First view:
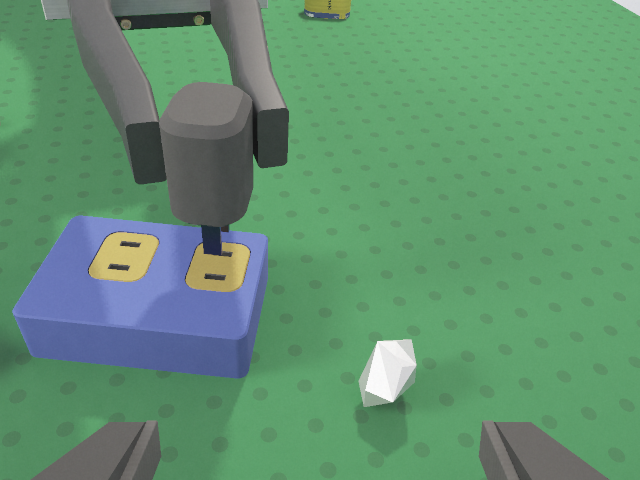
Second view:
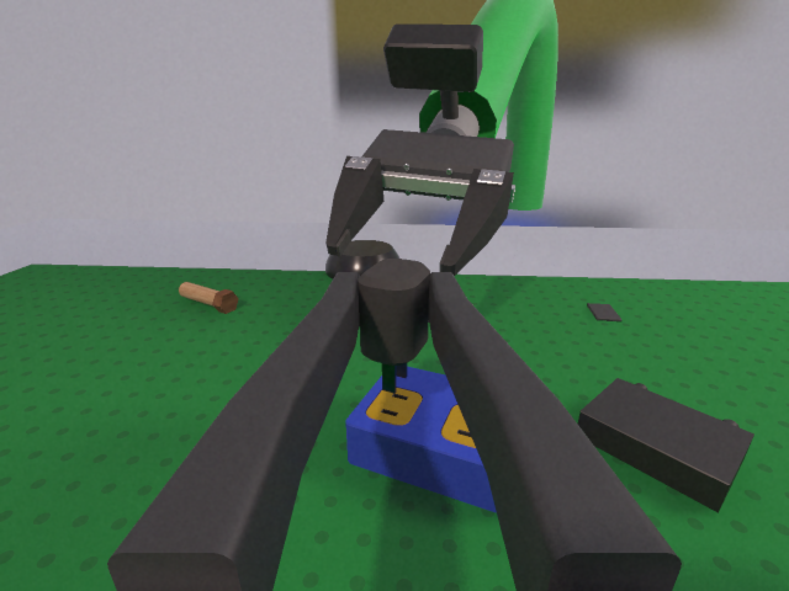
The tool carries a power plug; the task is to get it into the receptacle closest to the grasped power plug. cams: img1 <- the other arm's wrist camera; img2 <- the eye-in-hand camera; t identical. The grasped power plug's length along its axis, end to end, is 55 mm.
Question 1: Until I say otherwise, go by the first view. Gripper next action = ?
It's lined up and straight, so guide it straight in.
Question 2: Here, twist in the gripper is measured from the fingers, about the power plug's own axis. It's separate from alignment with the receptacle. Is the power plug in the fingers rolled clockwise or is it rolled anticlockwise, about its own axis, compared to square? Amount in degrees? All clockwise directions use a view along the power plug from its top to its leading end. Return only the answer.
23° clockwise
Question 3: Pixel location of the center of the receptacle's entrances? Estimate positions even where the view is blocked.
(218, 264)
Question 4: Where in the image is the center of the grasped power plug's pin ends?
(217, 242)
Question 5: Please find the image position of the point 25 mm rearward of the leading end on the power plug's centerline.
(212, 185)
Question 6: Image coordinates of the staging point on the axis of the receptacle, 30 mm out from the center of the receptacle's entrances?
(214, 201)
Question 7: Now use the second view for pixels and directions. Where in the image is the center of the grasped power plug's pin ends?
(394, 384)
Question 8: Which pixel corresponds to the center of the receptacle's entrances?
(394, 404)
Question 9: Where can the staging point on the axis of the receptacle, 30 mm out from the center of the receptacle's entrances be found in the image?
(394, 348)
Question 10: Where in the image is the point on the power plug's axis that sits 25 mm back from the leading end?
(395, 335)
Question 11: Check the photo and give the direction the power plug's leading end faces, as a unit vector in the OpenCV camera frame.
[0.00, 0.92, 0.39]
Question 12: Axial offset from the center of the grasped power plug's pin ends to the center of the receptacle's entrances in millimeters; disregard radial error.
11 mm
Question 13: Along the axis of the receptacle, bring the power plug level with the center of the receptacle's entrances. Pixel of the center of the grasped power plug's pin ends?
(394, 404)
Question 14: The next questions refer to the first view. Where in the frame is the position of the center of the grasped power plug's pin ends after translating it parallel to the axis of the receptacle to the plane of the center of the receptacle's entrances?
(218, 264)
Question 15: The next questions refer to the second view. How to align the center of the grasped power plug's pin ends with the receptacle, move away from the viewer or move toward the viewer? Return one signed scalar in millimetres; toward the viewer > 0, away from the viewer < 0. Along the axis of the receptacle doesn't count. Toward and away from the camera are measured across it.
0
